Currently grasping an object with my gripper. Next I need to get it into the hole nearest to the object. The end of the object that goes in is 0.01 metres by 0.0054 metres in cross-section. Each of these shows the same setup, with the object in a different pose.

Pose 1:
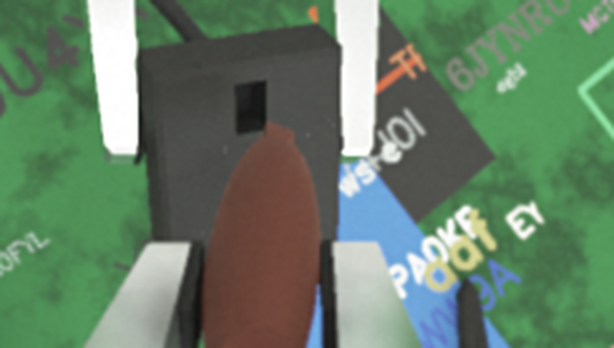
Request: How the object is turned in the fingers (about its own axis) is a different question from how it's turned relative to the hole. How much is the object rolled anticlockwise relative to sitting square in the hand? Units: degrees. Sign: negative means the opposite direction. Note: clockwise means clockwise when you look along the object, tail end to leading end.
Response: -24
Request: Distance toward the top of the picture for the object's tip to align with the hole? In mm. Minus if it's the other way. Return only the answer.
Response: 0
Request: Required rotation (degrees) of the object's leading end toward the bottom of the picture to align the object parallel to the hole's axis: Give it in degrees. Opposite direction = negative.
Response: -4
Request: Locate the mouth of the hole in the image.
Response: (251, 107)
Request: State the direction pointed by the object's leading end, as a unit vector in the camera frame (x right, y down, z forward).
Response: [0.09, -0.43, 0.90]

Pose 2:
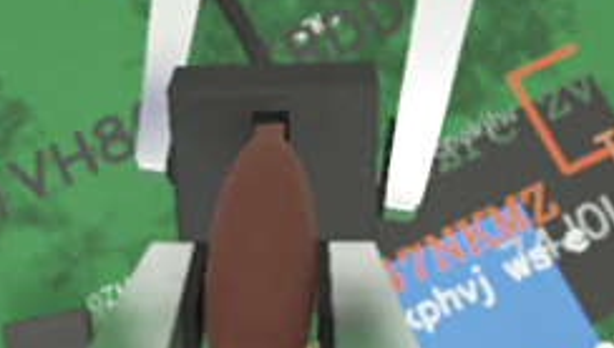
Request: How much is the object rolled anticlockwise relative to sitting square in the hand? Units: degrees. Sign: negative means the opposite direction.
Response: 0
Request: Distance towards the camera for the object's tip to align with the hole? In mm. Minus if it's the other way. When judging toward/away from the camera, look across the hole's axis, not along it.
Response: 0
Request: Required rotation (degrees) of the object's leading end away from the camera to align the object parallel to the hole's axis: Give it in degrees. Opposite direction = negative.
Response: 0
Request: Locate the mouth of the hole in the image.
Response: (271, 138)
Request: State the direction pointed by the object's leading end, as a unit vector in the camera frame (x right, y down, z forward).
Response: [0.09, -0.43, 0.90]

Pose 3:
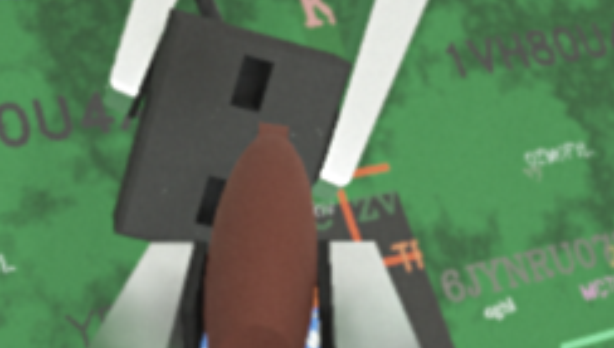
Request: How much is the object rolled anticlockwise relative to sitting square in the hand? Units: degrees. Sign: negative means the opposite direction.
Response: -9
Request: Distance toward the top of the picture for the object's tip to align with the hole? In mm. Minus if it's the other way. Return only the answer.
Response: 7
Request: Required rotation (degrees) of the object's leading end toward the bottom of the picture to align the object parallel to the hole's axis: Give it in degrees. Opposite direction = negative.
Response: 9
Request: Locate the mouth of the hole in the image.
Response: (252, 84)
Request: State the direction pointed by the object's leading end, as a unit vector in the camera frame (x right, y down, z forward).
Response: [0.09, -0.43, 0.90]

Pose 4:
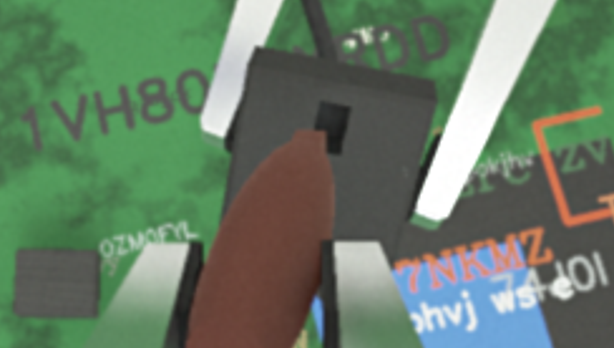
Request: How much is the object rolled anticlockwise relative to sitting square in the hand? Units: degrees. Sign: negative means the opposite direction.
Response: 0
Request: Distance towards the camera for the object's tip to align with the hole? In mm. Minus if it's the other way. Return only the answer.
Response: -4
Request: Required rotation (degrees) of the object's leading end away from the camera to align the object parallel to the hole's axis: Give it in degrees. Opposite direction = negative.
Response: 0
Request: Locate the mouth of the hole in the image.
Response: (330, 128)
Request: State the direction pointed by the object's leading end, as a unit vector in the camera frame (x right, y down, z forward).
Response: [0.25, -0.40, 0.88]

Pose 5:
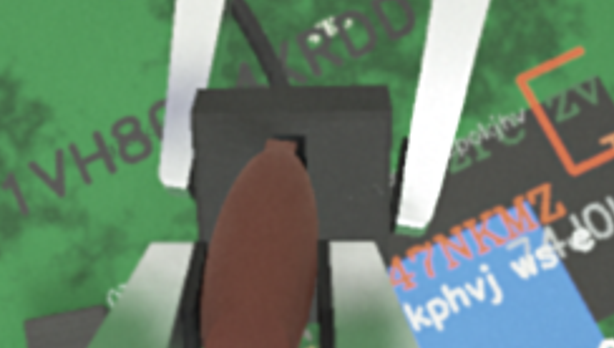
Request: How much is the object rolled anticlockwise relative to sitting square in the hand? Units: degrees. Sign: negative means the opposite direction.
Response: -7
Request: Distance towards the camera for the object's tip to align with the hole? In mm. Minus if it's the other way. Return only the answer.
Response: -5
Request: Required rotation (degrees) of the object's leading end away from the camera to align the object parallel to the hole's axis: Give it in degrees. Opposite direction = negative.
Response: -6
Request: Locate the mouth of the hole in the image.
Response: (289, 160)
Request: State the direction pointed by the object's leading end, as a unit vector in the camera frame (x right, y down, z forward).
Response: [0.13, -0.36, 0.92]

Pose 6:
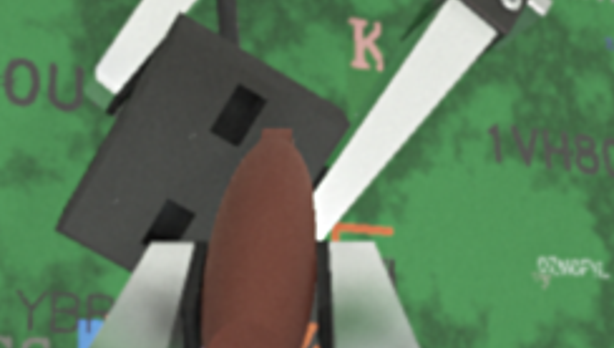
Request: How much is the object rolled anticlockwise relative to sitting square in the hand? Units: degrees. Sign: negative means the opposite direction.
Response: 0
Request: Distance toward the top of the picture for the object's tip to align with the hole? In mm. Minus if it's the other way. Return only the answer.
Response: 4
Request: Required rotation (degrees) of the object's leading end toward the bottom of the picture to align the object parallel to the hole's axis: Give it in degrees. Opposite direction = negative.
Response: 7
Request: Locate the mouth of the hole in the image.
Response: (238, 115)
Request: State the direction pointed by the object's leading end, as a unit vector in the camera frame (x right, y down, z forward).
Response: [0.12, -0.41, 0.90]

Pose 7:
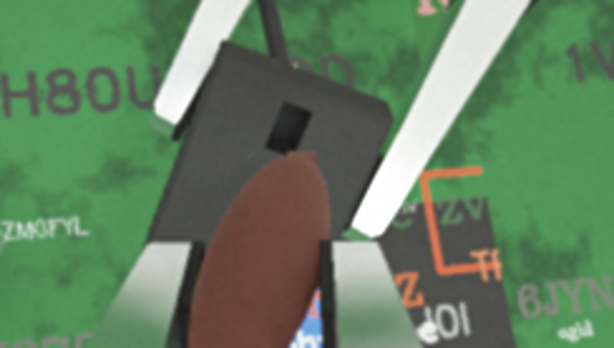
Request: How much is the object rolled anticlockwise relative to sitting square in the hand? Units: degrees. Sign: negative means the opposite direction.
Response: 0
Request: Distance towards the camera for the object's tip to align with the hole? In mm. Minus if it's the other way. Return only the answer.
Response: 1
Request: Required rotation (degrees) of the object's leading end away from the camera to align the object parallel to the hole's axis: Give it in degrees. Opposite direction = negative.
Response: -4
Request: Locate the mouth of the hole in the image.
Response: (288, 130)
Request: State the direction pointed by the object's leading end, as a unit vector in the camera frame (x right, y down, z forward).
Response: [0.22, -0.31, 0.92]

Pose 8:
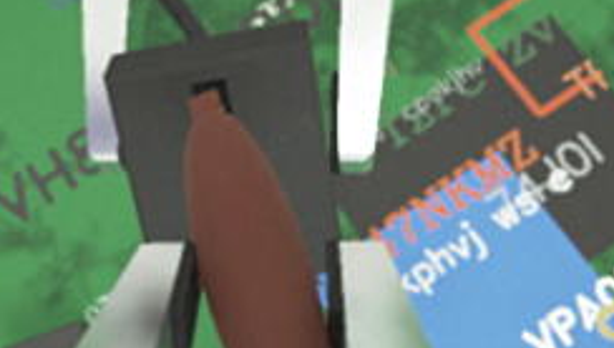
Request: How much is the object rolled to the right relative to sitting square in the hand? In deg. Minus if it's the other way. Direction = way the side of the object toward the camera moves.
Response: -16
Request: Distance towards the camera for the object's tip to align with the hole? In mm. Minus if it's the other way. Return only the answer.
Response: -2
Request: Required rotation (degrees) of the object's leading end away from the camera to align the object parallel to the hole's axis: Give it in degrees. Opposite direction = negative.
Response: 9
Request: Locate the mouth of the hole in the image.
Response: (213, 108)
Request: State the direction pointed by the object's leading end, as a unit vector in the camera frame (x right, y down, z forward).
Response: [-0.14, -0.57, 0.81]
